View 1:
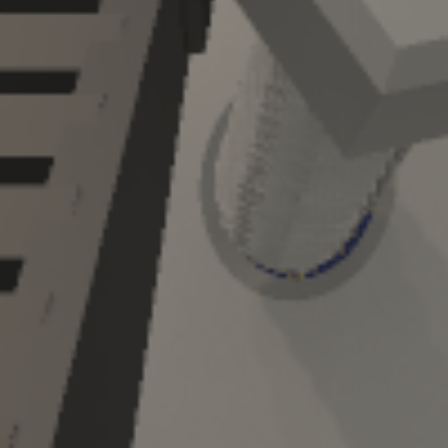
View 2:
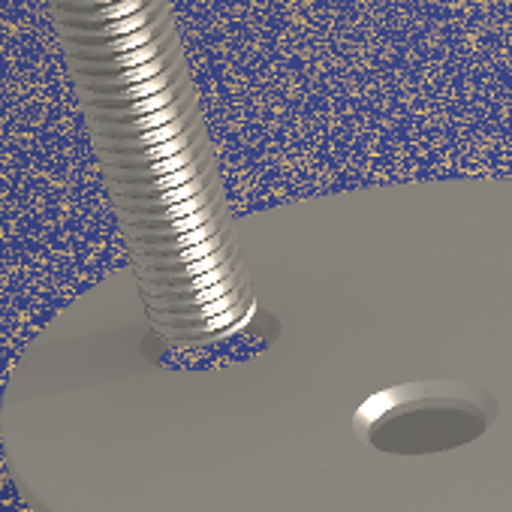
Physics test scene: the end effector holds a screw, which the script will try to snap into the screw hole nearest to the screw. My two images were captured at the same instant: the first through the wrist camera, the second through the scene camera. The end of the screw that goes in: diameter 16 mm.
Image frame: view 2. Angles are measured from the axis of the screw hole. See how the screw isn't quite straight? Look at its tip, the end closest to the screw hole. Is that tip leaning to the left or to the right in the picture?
Right
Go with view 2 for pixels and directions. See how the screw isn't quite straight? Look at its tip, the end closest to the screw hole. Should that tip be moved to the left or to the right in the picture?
Left
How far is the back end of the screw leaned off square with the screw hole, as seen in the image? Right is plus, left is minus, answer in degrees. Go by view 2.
-7°
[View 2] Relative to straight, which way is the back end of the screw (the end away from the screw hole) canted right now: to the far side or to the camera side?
Camera side
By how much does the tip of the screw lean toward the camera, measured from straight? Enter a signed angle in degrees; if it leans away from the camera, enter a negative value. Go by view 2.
-8°
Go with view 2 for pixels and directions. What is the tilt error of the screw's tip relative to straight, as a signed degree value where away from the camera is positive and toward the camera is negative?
+8°
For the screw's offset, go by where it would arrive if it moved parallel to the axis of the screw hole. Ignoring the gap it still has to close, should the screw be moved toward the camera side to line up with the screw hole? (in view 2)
Yes
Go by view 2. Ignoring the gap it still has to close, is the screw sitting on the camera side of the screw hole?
No
